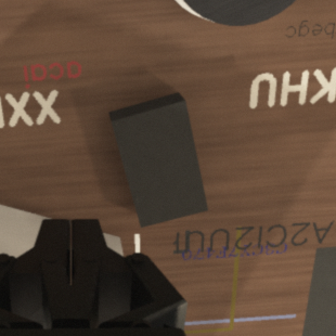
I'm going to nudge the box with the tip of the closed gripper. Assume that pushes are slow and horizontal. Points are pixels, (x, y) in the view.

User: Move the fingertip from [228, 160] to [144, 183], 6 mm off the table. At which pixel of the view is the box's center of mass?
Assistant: [159, 162]

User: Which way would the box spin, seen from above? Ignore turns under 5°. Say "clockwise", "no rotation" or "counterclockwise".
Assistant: clockwise
